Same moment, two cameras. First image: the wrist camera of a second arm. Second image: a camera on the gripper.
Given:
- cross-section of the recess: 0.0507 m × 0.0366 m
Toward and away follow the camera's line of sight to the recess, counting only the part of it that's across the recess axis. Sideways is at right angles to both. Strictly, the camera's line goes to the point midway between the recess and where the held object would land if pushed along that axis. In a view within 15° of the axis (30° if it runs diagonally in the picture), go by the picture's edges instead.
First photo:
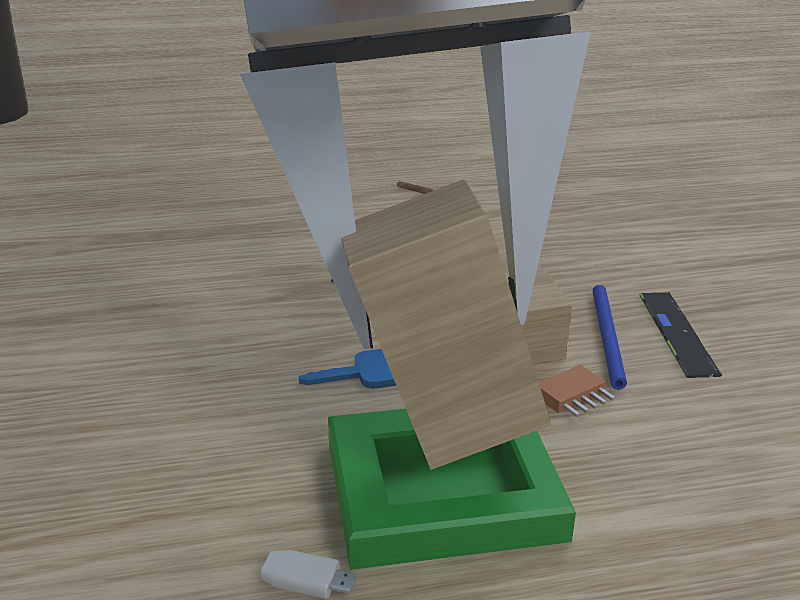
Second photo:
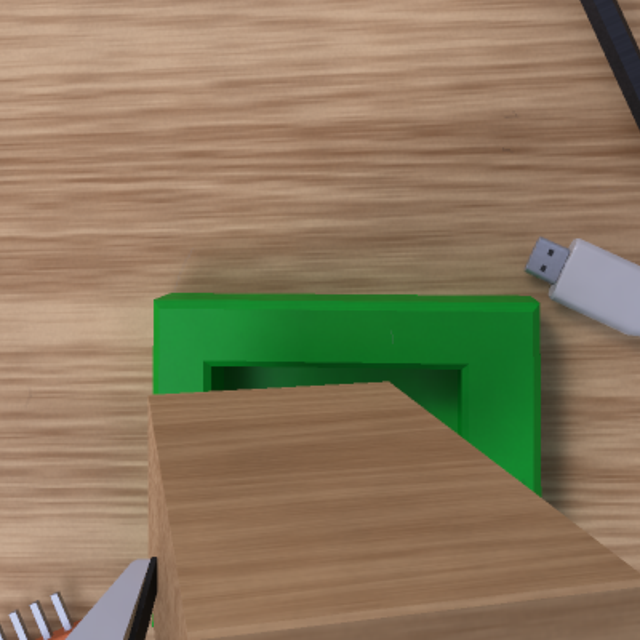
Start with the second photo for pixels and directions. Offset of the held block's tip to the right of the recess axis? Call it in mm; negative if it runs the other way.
-10.5
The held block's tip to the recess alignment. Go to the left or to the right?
right
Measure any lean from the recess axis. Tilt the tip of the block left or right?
Right
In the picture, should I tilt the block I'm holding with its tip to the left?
No
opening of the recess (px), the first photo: (449, 460)
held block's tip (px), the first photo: (481, 423)
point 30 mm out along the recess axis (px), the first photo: (452, 394)
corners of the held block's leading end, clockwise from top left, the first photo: (417, 420), (526, 379), (550, 425), (432, 469)
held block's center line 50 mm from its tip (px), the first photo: (440, 309)
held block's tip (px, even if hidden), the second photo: (271, 469)
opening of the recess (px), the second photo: (334, 461)
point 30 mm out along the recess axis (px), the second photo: (320, 512)
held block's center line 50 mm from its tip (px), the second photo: (339, 596)
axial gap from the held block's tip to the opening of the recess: 18.8 mm
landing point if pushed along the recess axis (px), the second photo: (285, 441)
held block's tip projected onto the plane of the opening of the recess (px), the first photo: (478, 464)
